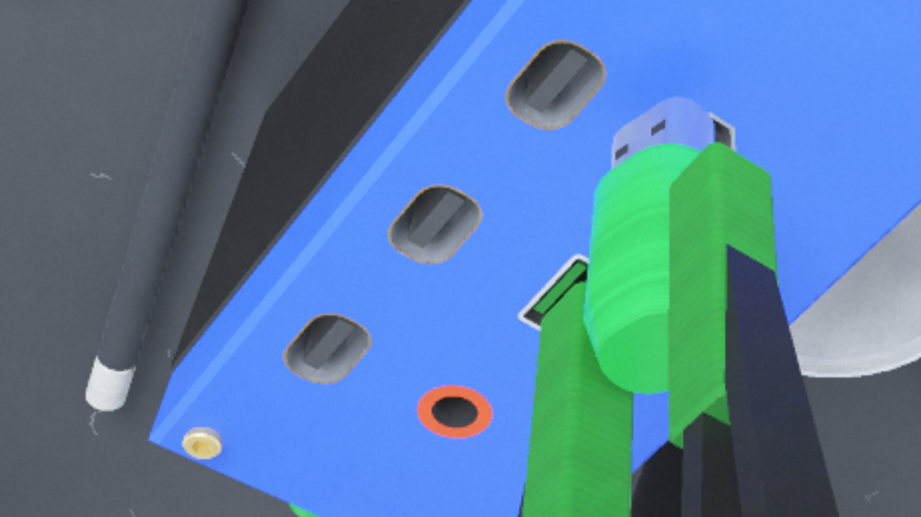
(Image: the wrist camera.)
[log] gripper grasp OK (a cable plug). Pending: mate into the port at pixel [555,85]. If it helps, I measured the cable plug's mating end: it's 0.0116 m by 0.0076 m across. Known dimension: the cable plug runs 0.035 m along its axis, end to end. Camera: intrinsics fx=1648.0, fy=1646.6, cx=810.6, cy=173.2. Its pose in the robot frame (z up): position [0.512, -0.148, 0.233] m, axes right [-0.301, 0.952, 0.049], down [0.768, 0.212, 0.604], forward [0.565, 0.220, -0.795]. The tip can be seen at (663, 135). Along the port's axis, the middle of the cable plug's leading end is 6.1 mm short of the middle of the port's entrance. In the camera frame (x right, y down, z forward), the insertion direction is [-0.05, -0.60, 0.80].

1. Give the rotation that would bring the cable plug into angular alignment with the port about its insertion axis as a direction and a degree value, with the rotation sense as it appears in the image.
anticlockwise 14 deg
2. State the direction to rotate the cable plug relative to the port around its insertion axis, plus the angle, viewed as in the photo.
counterclockwise, 14°
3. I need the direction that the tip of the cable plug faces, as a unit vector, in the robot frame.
[0.00, 0.00, -1.00]
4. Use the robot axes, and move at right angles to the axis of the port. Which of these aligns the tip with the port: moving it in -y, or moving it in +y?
-y
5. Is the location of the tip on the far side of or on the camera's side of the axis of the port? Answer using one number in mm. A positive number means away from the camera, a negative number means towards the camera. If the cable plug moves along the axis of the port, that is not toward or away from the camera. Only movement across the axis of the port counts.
+1
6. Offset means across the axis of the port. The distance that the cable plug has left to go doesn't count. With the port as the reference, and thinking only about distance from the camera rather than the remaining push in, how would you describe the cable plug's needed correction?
Closer to the camera
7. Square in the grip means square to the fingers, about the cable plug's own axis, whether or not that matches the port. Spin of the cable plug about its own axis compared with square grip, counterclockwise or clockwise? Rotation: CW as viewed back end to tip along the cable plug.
Clockwise
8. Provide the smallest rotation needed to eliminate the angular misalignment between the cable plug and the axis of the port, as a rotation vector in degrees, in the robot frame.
[0, 0, 0]
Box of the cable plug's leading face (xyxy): [612, 96, 714, 172]
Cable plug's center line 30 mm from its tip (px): (656, 316)
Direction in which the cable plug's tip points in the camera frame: [-0.05, -0.60, 0.80]
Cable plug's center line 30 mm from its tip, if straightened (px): (656, 316)
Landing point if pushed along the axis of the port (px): (664, 103)
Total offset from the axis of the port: 12 mm
